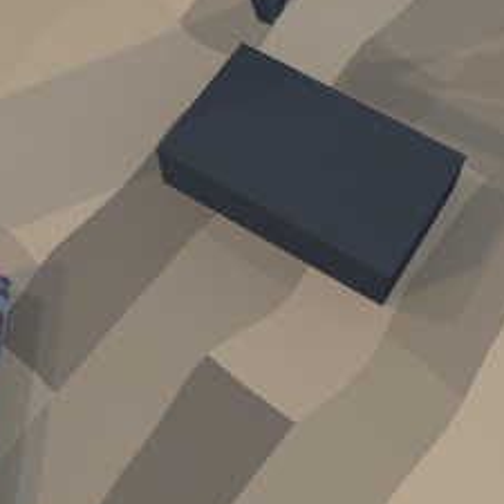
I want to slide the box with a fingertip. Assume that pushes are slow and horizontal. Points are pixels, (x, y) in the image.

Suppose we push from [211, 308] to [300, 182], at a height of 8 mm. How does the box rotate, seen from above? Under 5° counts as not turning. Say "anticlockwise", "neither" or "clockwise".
neither
